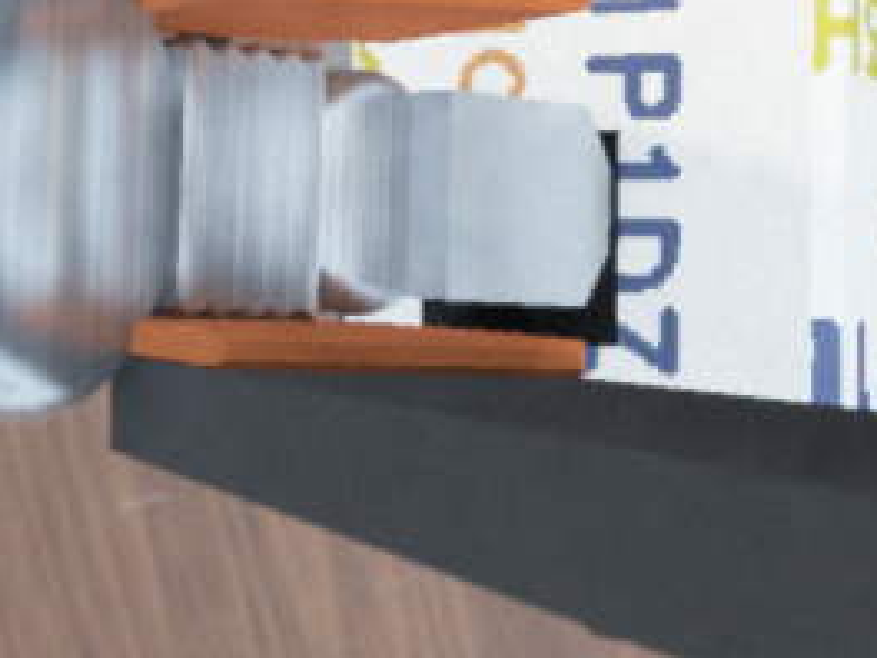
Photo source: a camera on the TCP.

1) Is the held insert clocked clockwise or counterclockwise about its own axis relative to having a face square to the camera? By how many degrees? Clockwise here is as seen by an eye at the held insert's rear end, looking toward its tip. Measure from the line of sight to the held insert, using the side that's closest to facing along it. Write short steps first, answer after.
Across its tip, its midline runs from (574, 250) to (575, 170)
Square to the camera, that would run from (572, 249) to (577, 170)
So it's rolled about 3° counterclockwise
=> 3 deg counterclockwise

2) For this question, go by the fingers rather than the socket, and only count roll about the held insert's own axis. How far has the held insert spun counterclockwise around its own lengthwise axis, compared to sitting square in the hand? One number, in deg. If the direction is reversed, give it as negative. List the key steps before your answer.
Across its tip, its midline runs from (574, 250) to (575, 170)
Square in the fingers, that would run from (574, 250) to (576, 170)
So it's rolled about 0°
=> 0

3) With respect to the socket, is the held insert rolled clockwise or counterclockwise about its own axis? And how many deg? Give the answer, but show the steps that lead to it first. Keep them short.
Across its tip, its midline runs from (574, 250) to (575, 170)
Matched to the socket, that would run from (574, 250) to (575, 170)
So it's rolled about 0°
=> 0 deg

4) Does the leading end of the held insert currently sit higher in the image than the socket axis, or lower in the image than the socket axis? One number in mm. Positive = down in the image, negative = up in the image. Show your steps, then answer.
Tip at (575, 210), socket at (517, 235)
Gap along the axis ≈ 0.6 mm
Pushed straight in, it lands at (579, 210)
Its miss has a component of 28.7 px up in the image
Scale that way ≈ 16.47 px/mm
Offset = 28.7 / 16.47 = 1.7 mm
=> -1.7

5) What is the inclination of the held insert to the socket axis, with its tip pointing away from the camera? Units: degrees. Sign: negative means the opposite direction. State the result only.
-11

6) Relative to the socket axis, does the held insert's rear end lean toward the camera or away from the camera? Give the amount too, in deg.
11 deg away

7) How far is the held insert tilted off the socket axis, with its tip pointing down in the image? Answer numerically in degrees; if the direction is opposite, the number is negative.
0

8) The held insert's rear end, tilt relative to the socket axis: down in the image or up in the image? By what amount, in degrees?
0 deg

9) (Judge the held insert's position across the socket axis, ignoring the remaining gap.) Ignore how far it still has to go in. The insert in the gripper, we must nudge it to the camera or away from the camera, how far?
Away from the camera, 4.0 mm.

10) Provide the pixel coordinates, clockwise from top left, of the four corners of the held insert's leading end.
(542, 170), (610, 170), (608, 251), (540, 249)

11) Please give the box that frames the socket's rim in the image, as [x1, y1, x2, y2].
[419, 129, 620, 347]

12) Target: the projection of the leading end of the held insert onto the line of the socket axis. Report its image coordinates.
(512, 235)

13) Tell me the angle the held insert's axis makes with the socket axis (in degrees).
11
